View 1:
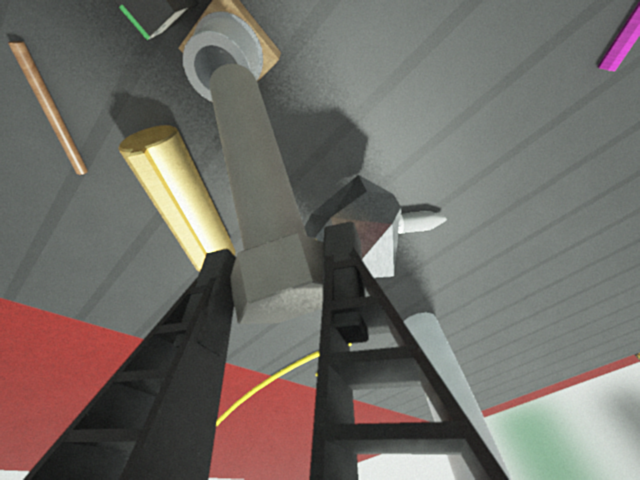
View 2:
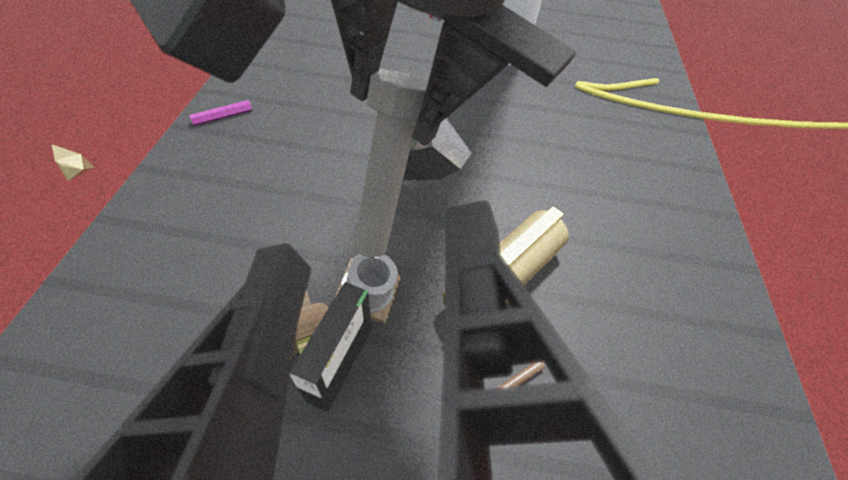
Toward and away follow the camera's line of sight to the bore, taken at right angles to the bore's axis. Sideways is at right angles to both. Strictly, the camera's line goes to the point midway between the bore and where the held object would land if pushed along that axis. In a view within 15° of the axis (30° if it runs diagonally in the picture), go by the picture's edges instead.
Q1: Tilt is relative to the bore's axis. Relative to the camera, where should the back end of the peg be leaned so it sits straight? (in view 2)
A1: Toward the camera
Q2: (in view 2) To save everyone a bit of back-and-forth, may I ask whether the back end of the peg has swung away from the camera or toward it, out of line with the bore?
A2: Away
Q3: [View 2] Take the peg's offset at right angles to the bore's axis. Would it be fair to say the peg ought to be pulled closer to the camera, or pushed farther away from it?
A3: pulled
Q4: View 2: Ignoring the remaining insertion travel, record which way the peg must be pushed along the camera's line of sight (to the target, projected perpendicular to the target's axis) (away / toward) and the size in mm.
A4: Toward, 7.3 mm
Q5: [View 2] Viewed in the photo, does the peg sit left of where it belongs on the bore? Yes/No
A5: Yes
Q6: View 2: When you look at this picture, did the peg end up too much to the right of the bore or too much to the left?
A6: left
